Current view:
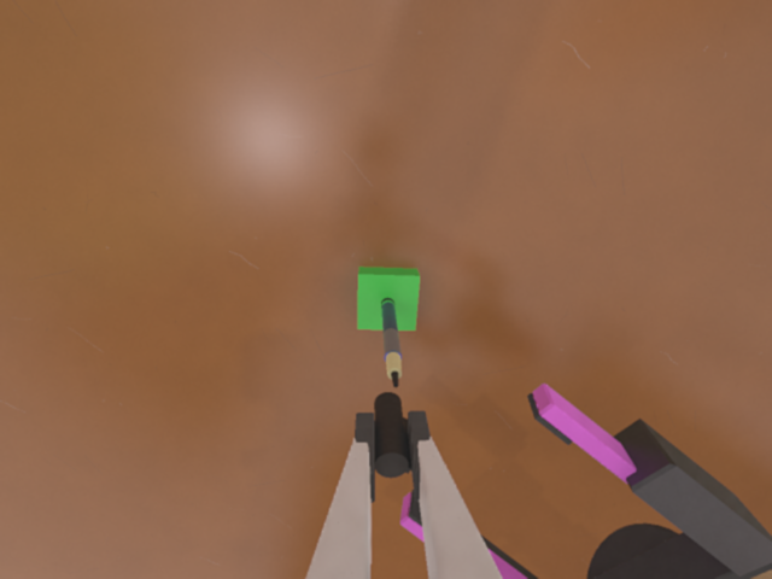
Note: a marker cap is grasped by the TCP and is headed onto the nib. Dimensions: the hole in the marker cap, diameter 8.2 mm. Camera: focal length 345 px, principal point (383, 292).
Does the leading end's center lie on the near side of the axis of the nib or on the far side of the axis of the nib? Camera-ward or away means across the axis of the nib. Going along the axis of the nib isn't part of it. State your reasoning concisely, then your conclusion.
Leading end at (387, 402), nib at (395, 385)
Gap along the axis ≈ 4.0 mm
Pushed straight on, it lands at (387, 395)
Its miss has a component of 9.7 px to the far side
Scale that way ≈ 1.98 px/mm
Offset = 9.7 / 1.98 = 4.9 mm
Final answer: Far side
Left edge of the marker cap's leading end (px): (374, 403)
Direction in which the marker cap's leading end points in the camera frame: [-0.03, -0.38, 0.92]
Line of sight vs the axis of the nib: 38 degrees
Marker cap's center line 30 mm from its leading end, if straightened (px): (391, 464)
